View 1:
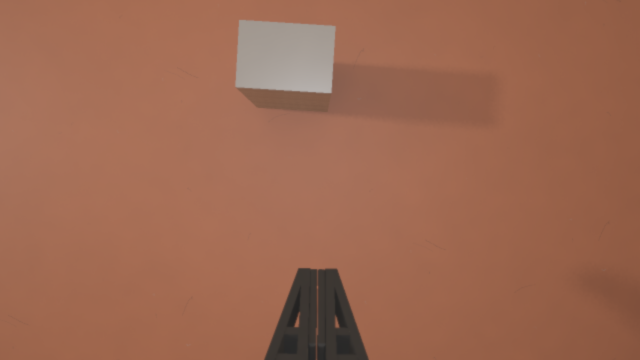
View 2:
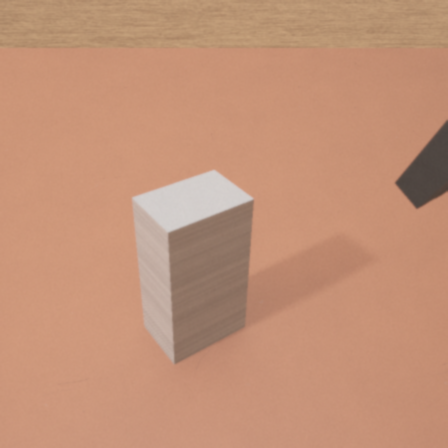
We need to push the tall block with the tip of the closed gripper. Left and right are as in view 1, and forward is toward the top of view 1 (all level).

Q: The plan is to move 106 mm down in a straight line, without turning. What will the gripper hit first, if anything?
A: The table
